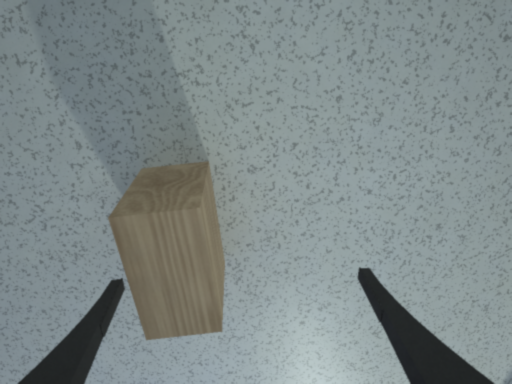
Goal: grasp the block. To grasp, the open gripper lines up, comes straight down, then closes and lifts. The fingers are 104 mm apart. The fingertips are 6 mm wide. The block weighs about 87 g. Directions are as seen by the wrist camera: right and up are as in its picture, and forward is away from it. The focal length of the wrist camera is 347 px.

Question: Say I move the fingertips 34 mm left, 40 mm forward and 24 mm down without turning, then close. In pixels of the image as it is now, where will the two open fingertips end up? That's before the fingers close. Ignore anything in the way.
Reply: [90, 307] and [277, 298]

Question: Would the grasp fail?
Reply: Yes
